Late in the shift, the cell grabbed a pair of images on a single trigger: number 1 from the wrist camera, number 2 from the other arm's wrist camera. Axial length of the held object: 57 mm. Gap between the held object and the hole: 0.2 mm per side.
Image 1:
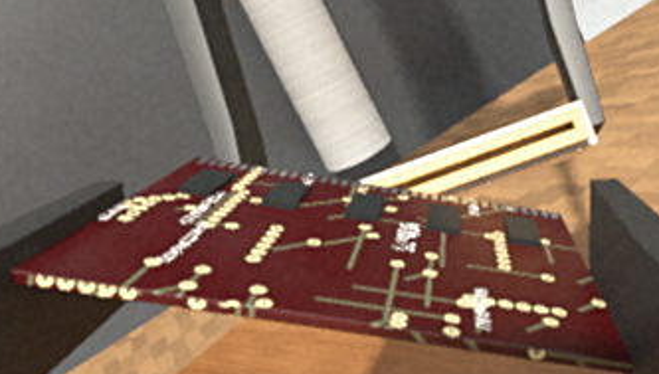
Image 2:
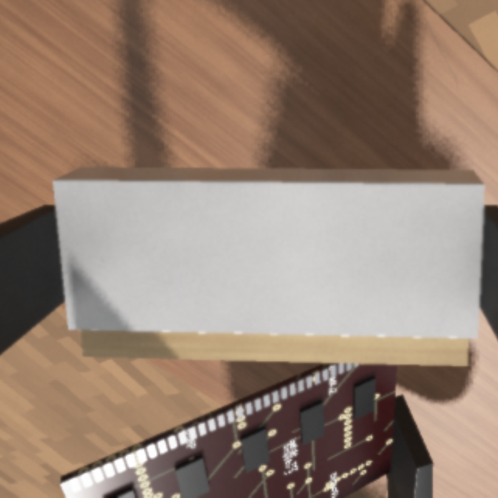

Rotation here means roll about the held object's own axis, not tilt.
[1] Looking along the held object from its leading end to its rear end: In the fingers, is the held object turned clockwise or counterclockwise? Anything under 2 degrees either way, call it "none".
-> Counterclockwise

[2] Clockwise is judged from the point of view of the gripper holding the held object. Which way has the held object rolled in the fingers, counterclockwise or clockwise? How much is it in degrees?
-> Clockwise, 9 degrees

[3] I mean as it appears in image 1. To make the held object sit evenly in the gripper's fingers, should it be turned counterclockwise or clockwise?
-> Counterclockwise

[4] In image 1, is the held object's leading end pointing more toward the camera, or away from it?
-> Away
